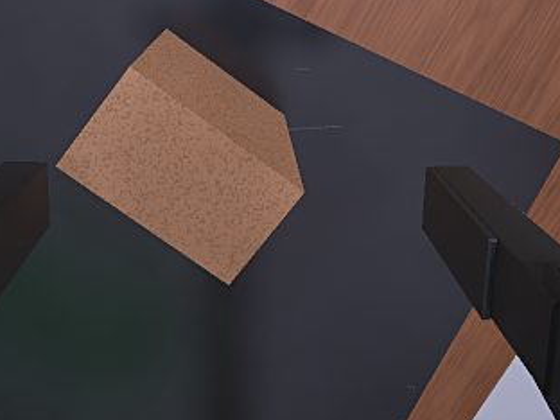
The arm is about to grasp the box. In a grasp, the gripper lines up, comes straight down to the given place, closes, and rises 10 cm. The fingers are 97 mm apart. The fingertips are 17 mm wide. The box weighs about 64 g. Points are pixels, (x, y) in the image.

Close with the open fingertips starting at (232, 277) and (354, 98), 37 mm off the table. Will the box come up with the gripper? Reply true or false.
false
